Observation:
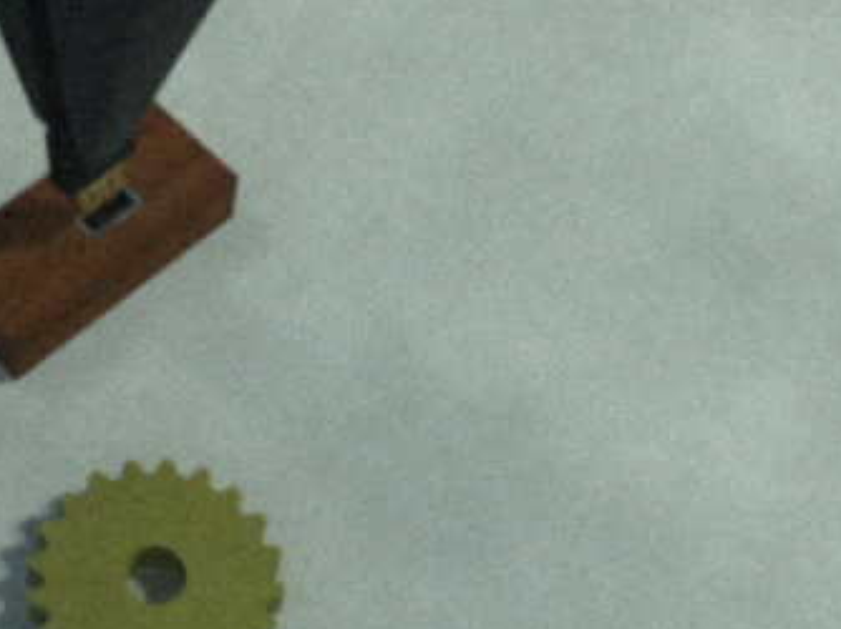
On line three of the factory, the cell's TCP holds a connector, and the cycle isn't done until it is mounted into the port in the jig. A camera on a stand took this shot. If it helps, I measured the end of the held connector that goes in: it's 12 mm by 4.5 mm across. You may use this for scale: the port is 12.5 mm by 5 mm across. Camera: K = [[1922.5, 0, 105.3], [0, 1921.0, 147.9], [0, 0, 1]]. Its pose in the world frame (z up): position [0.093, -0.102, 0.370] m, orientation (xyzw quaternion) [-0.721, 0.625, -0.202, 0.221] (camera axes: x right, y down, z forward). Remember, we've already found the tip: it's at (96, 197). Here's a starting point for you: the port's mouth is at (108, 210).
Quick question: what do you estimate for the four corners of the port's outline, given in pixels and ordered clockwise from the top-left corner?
(79, 219), (121, 188), (137, 202), (94, 233)
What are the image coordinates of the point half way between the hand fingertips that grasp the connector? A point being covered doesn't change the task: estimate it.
(78, 132)
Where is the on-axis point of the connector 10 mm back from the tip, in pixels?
(93, 171)
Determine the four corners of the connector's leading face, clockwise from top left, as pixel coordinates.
(68, 207), (110, 175), (124, 187), (82, 219)
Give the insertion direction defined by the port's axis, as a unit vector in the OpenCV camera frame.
[-0.02, 0.57, 0.82]
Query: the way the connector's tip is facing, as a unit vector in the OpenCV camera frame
[0.05, 0.58, 0.82]
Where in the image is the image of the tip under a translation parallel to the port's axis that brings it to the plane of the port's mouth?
(95, 220)
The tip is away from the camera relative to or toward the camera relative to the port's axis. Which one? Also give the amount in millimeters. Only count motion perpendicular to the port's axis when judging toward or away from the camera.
2.6 mm toward
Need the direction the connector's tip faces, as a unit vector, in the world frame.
[0.00, -0.06, -1.00]
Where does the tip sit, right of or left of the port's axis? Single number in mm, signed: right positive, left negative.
-2.7
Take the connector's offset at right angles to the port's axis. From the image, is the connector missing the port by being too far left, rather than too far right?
Yes
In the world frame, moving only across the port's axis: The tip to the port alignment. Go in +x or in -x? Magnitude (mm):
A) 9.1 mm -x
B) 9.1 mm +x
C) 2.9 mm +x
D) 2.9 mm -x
C
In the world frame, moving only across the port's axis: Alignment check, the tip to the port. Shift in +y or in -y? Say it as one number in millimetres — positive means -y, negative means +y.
+2.3
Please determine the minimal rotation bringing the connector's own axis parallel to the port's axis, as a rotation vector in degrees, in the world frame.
[4, 0, 0]
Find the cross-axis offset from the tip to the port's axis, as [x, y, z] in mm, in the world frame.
[2.9, -2.3, 0.0]
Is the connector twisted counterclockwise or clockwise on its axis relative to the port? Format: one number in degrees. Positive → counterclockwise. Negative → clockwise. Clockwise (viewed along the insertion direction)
0
